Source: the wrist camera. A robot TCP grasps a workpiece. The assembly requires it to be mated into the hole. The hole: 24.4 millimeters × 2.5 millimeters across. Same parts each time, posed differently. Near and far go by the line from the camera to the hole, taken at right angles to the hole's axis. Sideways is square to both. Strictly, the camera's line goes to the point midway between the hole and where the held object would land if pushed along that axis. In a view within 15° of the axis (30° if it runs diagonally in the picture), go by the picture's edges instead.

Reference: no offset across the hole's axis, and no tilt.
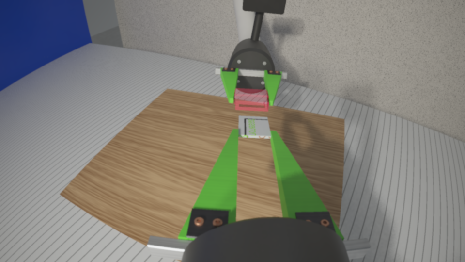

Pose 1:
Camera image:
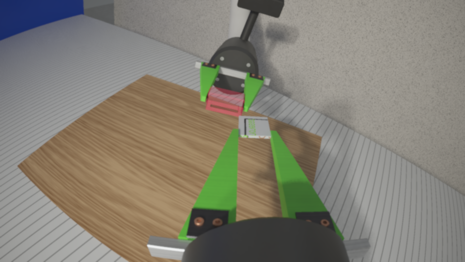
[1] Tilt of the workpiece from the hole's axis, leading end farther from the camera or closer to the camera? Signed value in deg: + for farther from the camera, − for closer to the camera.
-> 0
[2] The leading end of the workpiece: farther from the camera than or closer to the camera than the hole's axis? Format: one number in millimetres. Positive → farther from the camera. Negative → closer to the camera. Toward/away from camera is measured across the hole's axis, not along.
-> 5.5
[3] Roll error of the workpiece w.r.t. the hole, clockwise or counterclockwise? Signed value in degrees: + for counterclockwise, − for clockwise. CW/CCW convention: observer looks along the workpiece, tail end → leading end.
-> 11
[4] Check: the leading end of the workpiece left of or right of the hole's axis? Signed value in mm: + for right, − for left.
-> 24.5
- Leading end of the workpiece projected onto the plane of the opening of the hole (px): (252, 115)

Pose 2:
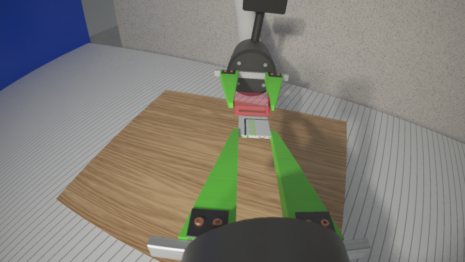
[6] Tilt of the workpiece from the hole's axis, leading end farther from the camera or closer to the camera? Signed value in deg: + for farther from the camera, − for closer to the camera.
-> 0
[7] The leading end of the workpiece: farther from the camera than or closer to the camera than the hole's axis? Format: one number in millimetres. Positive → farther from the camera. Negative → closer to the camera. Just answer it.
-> 0.0
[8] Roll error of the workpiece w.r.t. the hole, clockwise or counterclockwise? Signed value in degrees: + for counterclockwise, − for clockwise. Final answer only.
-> 0
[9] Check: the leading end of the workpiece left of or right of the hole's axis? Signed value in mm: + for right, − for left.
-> 0.0
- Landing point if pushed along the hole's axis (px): (252, 111)

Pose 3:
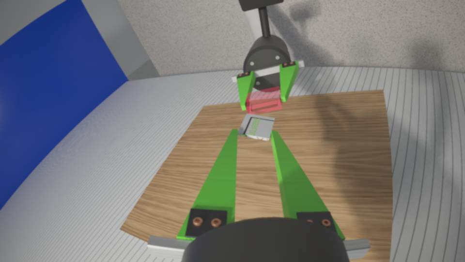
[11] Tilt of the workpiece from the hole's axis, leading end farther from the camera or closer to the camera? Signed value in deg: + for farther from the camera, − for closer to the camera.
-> -2
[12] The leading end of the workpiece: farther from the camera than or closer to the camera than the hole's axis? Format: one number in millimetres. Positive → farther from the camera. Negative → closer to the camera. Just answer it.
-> 1.2
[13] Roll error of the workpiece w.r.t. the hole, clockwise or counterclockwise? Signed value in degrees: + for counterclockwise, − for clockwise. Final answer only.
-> -20
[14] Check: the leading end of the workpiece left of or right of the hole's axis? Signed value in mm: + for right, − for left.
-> -2.6
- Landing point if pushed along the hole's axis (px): (261, 108)

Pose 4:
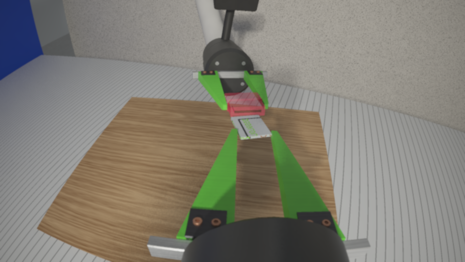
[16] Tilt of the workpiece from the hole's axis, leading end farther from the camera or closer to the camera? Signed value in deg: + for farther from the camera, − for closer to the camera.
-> -2
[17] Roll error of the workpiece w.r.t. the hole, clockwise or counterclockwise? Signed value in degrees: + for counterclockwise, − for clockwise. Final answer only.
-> 1
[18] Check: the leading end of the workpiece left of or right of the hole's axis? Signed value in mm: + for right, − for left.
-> -4.7
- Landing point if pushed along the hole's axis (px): (242, 111)

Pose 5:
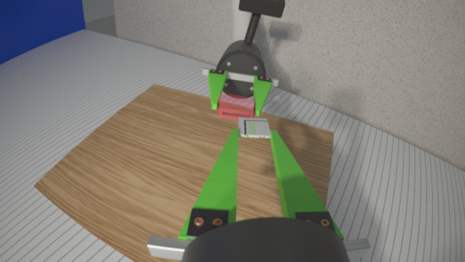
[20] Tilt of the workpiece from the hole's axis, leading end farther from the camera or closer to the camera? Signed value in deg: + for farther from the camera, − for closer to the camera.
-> 4
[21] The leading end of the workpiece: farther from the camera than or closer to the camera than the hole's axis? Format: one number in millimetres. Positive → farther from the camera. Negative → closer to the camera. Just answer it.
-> 2.5
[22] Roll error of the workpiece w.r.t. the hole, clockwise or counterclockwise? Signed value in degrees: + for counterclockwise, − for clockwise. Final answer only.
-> 6
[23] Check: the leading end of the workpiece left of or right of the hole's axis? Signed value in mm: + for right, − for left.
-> 14.2
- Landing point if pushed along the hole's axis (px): (252, 117)

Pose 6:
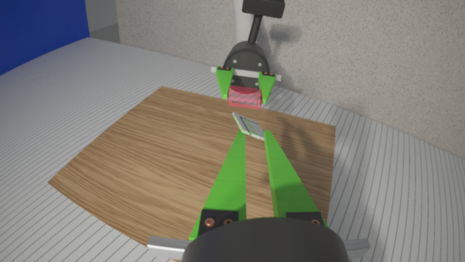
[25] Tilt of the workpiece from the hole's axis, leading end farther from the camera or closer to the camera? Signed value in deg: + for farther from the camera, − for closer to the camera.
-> -2
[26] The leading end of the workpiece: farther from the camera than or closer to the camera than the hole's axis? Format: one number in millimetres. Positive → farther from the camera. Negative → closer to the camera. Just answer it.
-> 2.3
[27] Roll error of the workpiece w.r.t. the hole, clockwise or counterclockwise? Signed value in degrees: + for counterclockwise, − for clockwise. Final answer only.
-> -23
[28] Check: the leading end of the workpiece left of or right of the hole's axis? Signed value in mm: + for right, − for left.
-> -0.7
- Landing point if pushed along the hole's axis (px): (244, 105)

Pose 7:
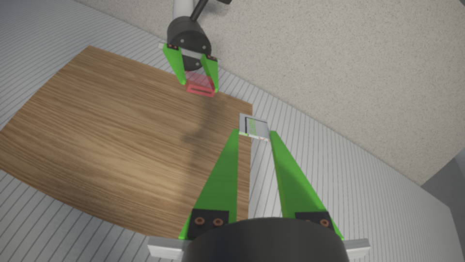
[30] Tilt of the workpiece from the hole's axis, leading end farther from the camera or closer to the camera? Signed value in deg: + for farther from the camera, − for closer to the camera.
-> 17
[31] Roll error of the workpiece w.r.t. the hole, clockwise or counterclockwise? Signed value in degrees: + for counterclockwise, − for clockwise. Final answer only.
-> 8
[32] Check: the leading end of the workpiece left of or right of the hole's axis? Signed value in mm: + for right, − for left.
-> 33.2
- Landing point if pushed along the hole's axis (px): (229, 78)
